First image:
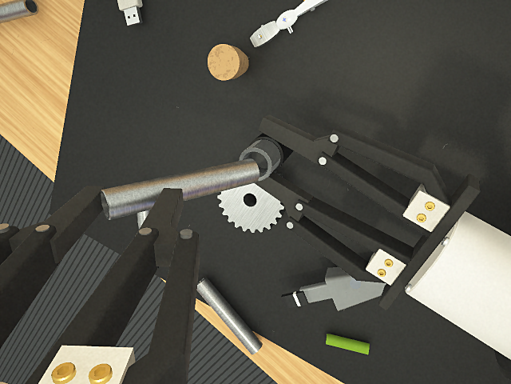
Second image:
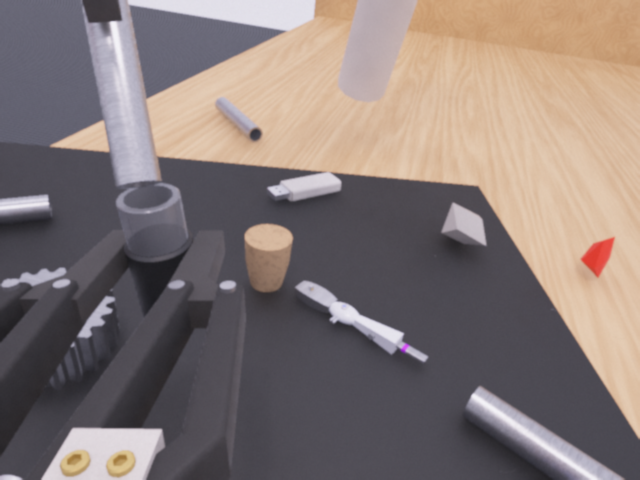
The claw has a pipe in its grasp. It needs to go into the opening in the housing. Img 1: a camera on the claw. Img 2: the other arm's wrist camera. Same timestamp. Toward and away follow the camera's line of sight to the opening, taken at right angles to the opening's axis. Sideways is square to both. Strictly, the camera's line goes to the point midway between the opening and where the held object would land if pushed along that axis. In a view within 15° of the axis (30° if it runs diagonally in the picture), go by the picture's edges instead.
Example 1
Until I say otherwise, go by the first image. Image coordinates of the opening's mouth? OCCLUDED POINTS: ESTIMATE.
[254, 164]
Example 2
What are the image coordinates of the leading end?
[252, 170]
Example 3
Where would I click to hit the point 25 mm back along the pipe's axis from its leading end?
[214, 179]
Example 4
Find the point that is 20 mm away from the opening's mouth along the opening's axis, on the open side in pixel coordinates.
[242, 176]
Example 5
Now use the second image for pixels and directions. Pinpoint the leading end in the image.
[139, 184]
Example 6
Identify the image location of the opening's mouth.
[148, 196]
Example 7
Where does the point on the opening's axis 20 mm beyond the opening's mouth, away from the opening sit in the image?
[135, 141]
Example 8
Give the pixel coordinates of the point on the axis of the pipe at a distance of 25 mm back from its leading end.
[125, 110]
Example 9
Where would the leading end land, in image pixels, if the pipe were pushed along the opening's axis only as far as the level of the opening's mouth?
[142, 197]
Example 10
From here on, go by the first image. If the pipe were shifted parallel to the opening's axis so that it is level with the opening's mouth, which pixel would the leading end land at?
[255, 167]
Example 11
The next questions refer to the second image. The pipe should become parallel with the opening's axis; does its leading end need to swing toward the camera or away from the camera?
Away
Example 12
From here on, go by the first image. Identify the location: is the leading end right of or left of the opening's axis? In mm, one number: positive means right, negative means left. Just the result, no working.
0.0
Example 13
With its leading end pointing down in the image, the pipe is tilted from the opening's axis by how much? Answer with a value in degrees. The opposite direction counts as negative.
1.2
